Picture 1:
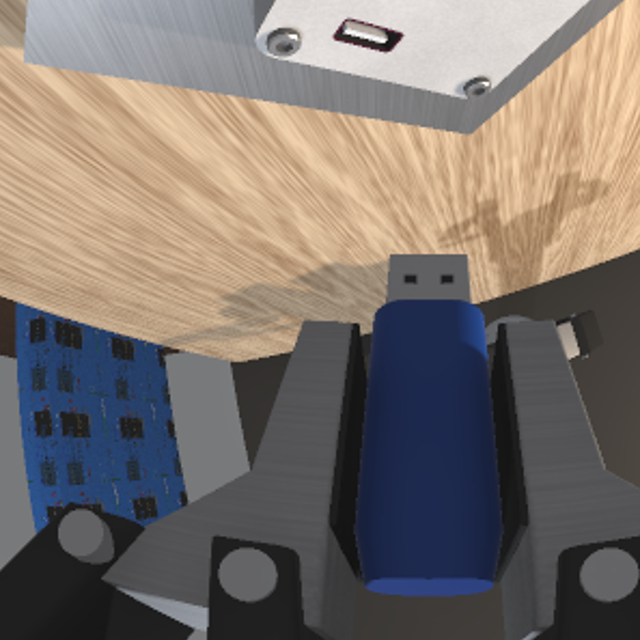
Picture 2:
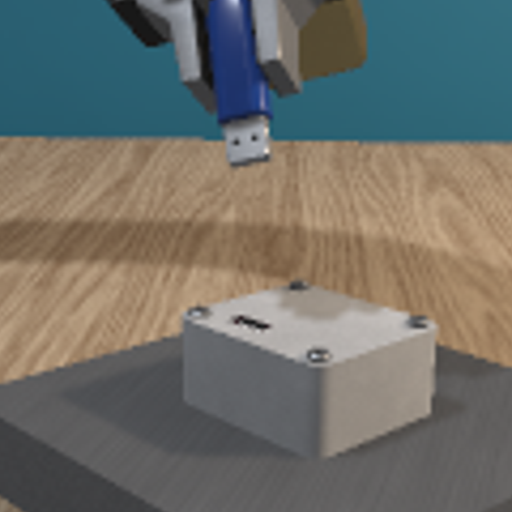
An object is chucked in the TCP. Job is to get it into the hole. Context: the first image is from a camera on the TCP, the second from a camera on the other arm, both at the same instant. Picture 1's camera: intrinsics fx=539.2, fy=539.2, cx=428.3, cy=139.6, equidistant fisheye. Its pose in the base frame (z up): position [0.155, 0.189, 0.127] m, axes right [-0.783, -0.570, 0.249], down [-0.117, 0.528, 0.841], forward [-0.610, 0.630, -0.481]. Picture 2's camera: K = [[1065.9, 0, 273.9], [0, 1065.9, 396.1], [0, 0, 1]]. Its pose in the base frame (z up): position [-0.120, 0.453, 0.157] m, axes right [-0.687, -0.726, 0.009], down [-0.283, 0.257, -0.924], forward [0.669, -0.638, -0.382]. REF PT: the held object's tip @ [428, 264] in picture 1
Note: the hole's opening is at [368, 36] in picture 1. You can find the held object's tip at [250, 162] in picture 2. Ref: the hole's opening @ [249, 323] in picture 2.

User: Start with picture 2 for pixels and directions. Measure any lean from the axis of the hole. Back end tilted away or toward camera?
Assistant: away
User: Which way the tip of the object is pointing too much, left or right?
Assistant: It points too much to the right.
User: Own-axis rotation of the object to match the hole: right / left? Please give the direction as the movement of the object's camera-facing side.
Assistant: left
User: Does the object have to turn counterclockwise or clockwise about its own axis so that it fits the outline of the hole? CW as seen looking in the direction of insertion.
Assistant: clockwise
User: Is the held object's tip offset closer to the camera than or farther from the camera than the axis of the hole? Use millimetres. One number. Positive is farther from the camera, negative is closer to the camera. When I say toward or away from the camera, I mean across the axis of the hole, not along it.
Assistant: -0.2
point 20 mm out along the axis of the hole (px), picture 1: [389, 118]
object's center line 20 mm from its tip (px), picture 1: [428, 368]
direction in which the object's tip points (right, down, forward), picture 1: [0.00, -0.50, 0.86]
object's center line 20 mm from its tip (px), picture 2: [242, 95]
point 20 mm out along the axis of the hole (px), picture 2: [249, 257]
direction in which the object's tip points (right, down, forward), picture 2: [0.11, 0.98, -0.17]
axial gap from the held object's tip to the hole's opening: 47.3 mm
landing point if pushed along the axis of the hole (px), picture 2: [250, 323]
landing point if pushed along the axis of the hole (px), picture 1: [369, 36]
